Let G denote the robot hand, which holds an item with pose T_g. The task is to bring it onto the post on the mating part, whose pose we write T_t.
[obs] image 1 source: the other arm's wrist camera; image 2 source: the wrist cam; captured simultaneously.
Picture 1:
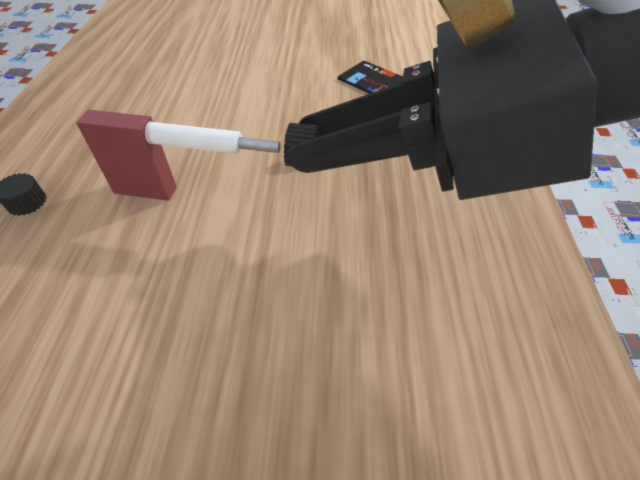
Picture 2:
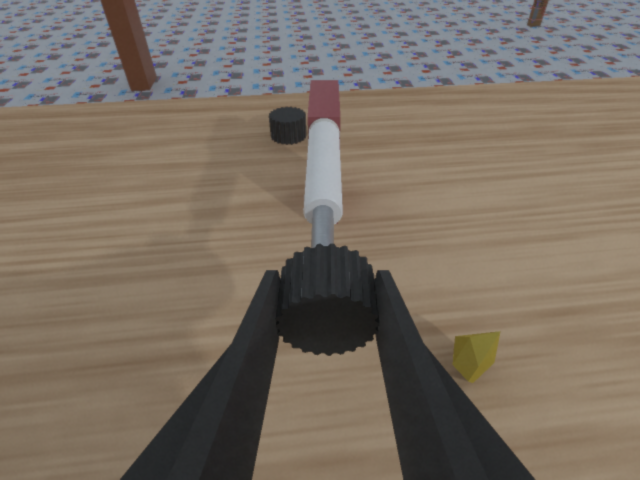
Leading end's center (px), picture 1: (288, 144)
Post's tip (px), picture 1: (279, 147)
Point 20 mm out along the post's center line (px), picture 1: (307, 150)
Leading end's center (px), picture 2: (327, 277)
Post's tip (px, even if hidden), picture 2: (322, 267)
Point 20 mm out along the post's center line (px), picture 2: (321, 317)
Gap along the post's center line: 6 mm
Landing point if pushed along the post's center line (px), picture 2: (327, 263)
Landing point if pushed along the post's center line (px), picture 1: (279, 143)

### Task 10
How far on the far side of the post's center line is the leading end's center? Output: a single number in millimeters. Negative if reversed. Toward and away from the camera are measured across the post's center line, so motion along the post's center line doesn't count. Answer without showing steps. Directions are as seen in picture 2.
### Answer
-2

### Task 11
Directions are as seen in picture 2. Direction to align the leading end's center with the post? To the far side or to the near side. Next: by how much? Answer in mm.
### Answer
2 mm to the far side

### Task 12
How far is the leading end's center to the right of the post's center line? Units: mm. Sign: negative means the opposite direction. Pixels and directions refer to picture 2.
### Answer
+2
